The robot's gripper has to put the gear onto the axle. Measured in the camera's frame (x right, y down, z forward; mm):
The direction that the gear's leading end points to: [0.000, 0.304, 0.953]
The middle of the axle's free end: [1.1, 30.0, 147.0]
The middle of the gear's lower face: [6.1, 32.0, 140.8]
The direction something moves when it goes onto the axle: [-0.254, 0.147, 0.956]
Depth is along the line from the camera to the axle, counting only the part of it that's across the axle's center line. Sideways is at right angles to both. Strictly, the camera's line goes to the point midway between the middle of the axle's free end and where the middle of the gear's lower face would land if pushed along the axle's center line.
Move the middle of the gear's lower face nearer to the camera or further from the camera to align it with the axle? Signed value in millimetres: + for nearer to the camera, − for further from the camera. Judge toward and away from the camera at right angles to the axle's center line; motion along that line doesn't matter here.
+3.8
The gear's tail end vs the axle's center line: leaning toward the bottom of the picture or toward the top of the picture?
up
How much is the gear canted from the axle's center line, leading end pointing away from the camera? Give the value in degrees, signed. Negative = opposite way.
+16.2
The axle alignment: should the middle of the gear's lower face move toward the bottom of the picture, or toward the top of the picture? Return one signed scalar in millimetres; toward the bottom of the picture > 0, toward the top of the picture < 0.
-2.2
